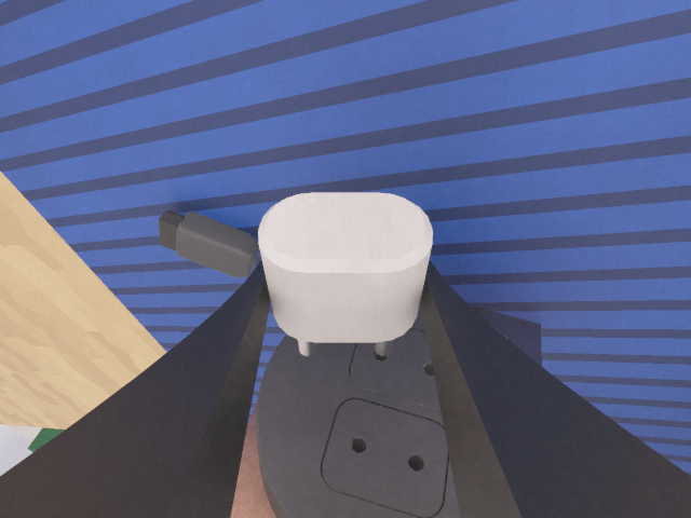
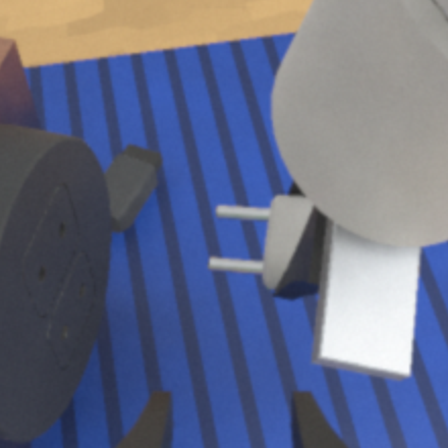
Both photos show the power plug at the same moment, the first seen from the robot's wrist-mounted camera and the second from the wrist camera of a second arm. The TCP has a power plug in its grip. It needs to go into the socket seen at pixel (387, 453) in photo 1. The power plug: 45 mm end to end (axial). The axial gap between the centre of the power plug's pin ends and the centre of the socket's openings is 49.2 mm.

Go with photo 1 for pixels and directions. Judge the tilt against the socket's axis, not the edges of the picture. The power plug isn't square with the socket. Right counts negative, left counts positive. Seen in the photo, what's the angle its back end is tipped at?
5°
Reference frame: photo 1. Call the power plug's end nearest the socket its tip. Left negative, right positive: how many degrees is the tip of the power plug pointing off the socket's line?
5°
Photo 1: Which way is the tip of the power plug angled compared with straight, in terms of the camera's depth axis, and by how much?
Away from the camera, 4°
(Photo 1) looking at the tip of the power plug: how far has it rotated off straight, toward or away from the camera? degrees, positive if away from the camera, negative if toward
+4°
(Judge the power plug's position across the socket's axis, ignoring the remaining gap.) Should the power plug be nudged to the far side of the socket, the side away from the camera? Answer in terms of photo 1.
No
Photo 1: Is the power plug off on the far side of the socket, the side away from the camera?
Yes
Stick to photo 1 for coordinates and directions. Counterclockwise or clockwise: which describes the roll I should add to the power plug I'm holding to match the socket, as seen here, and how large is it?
Clockwise, 15°.
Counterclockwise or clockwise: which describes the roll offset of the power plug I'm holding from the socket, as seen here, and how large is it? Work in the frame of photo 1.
Counterclockwise, 15°.
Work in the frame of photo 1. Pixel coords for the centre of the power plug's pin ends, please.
(345, 349)
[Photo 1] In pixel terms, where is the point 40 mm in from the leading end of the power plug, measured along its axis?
(345, 242)
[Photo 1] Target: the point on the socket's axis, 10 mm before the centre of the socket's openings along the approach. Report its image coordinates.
(393, 441)
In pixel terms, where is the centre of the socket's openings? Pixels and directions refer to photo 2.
(52, 251)
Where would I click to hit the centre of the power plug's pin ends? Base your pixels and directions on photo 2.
(212, 237)
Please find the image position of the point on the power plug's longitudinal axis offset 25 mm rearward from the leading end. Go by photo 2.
(287, 243)
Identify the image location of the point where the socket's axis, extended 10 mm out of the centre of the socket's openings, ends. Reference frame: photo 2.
(81, 257)
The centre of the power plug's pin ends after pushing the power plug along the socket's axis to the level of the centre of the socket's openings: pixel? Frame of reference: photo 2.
(74, 210)
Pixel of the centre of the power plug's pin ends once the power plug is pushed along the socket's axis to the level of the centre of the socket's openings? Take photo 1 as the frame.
(330, 429)
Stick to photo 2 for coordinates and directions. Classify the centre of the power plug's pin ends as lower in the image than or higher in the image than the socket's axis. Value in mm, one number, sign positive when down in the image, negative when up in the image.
-15
